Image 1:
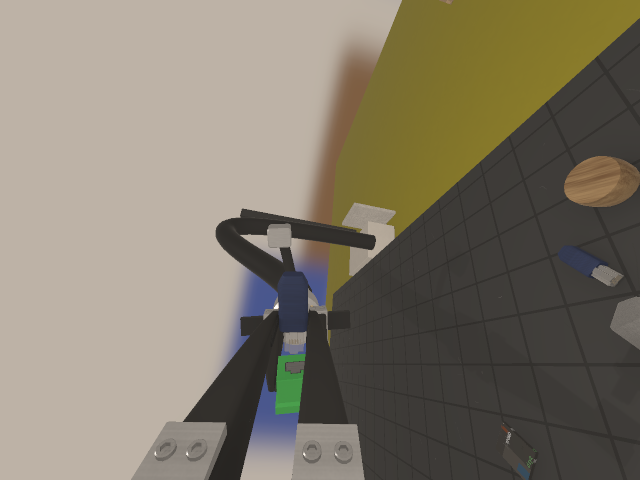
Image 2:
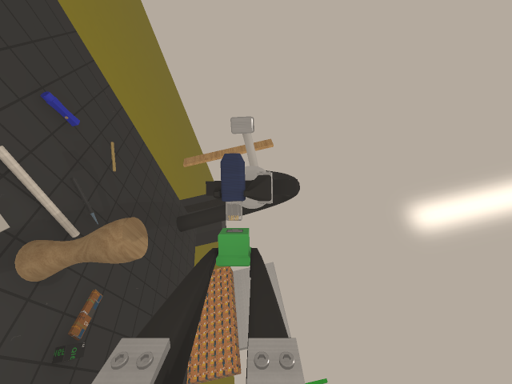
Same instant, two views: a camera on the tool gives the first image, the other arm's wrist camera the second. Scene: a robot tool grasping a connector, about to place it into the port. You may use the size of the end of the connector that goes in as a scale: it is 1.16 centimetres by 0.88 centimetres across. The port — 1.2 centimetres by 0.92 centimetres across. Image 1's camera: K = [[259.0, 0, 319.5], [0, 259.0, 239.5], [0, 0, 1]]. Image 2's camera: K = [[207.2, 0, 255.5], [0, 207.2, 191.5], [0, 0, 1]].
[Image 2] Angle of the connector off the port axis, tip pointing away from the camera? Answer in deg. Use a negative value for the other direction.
0

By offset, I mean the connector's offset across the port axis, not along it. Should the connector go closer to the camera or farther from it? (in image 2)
Farther

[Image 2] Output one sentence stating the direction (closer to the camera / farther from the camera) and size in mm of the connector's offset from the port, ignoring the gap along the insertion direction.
The connector is 4.5 mm closer to the camera.

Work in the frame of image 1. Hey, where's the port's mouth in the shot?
(295, 366)

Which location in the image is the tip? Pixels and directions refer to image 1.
(294, 348)

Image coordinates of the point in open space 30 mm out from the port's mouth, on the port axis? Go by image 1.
(293, 323)

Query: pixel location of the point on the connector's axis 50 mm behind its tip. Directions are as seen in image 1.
(292, 274)

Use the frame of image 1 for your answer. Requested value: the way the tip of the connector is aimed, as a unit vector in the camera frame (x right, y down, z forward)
[-0.01, 0.97, 0.25]

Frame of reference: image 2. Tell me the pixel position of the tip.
(234, 220)

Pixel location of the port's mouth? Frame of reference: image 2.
(234, 230)

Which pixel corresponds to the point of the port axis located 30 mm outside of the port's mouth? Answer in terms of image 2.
(234, 193)

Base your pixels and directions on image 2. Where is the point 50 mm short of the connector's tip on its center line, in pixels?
(232, 154)

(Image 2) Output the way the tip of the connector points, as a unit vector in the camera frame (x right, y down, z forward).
[0.02, 1.00, 0.06]

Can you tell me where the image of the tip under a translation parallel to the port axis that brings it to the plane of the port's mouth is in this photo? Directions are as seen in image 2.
(234, 232)

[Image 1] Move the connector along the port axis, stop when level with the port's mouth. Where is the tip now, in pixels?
(295, 361)
